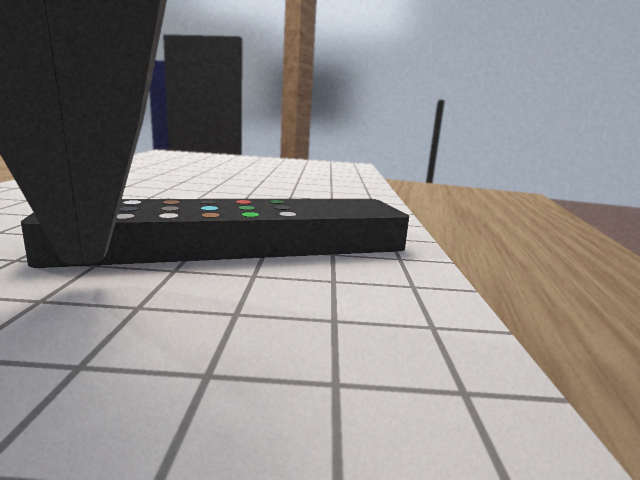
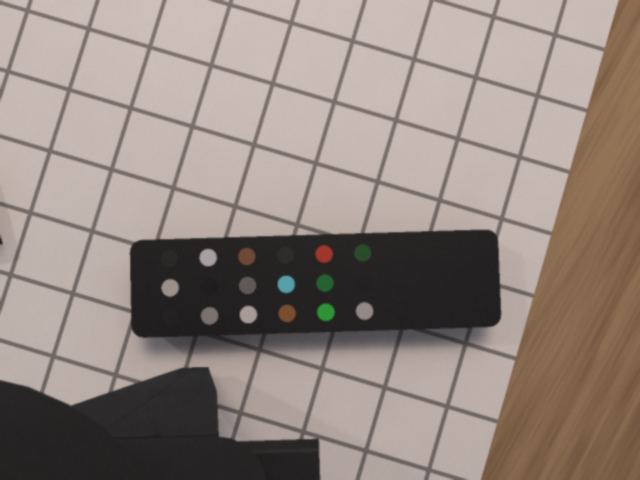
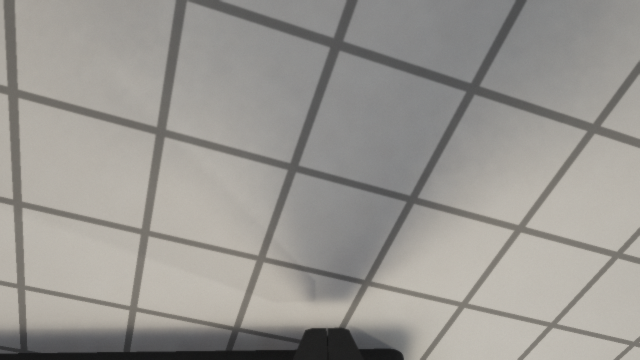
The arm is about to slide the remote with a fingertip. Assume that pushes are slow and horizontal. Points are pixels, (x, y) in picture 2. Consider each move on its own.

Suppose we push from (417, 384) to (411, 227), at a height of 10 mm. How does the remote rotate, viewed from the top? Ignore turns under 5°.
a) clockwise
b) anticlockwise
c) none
b

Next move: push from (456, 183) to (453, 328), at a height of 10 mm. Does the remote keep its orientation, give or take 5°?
No.

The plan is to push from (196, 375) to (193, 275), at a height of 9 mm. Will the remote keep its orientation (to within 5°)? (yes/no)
no

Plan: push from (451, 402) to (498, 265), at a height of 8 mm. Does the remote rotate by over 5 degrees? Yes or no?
Yes

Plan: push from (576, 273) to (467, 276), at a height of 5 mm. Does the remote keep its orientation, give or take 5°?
Yes

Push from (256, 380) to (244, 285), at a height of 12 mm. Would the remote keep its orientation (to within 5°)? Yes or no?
No
